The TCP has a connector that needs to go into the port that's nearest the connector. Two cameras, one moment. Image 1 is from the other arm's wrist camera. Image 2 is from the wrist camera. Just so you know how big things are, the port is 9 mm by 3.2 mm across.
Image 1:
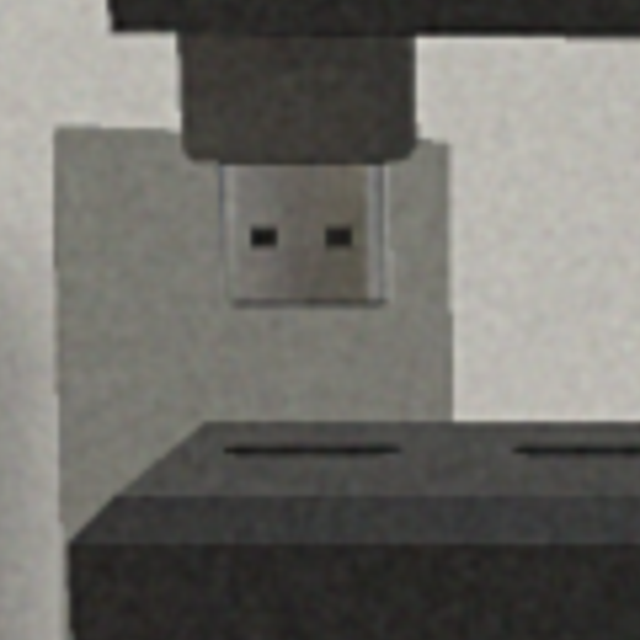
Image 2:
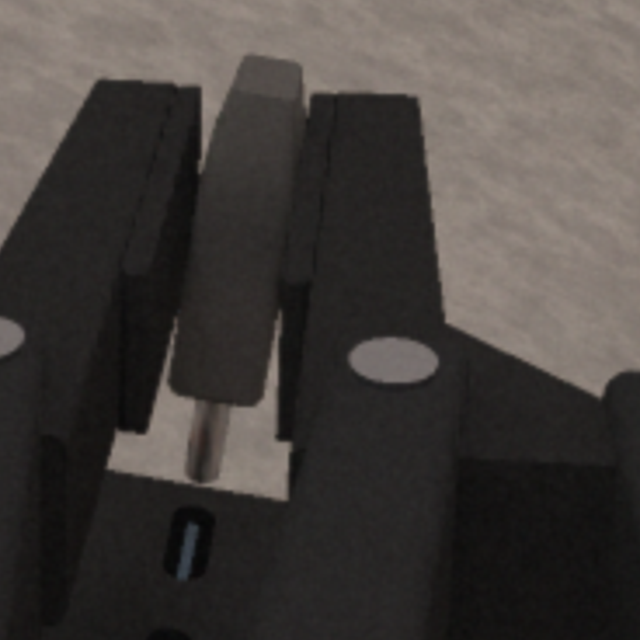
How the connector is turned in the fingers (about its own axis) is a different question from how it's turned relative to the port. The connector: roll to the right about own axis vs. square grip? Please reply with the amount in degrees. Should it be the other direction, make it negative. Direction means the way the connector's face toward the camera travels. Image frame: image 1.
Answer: 0.0

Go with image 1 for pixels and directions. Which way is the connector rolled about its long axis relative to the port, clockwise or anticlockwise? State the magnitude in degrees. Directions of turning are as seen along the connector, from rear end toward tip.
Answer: 0.0 degrees

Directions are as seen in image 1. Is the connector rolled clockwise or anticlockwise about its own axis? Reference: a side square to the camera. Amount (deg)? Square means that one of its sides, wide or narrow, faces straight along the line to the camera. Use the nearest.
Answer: Clockwise, 8.5 degrees

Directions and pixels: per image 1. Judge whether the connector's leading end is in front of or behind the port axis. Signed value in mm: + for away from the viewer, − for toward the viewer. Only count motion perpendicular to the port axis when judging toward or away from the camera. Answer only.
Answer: 0

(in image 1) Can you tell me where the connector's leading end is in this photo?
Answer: (307, 303)

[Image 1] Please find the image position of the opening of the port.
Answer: (312, 449)

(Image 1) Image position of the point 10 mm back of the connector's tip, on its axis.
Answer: (300, 96)

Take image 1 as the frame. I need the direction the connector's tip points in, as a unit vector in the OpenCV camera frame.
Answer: [0.00, 0.97, 0.24]

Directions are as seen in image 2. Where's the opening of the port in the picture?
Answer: (189, 541)

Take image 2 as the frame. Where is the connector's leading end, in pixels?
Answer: (205, 452)

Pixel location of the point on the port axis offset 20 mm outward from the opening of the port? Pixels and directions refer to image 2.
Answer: (234, 291)

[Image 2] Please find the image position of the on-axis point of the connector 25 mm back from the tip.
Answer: (260, 128)

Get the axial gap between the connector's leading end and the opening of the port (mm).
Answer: 7 mm

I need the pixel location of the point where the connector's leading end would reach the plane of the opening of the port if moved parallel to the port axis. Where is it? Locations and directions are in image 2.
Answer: (189, 541)

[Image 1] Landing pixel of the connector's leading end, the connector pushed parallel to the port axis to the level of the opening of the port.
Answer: (312, 449)
